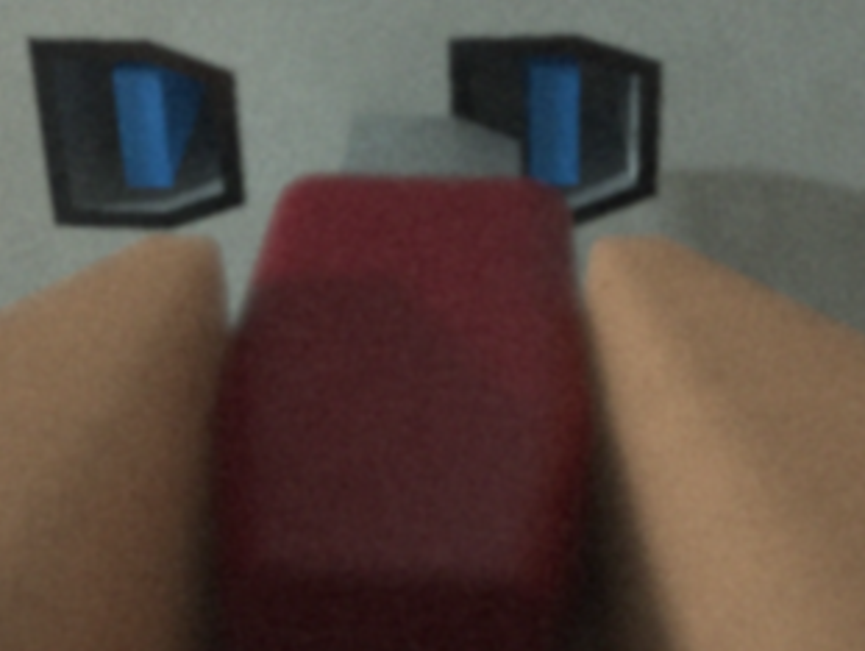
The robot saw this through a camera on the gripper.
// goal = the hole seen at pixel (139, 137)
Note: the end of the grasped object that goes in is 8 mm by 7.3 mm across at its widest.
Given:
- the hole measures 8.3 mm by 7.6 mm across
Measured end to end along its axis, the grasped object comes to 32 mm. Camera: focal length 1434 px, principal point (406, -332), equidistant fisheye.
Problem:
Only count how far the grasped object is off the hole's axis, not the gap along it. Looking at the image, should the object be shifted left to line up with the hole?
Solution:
Yes
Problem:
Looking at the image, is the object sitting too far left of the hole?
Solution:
No
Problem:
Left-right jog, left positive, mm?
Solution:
14 mm
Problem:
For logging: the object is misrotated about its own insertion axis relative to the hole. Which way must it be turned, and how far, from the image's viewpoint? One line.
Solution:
counterclockwise 2 degrees
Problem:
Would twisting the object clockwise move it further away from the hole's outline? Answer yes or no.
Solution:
Yes
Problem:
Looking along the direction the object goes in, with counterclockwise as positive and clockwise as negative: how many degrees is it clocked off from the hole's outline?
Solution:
-2°
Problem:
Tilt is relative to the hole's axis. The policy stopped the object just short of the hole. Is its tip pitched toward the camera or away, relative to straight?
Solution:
Its tip is pitched away from the camera.
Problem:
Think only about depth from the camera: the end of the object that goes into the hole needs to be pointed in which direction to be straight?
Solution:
Toward the camera
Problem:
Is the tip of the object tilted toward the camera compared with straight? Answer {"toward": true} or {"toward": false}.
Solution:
{"toward": false}
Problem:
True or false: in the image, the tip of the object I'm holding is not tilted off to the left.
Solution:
True
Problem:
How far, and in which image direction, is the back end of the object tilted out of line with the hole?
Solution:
3° to the left
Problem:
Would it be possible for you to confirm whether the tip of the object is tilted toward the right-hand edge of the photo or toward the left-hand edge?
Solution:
It is tilted toward the right-hand edge.
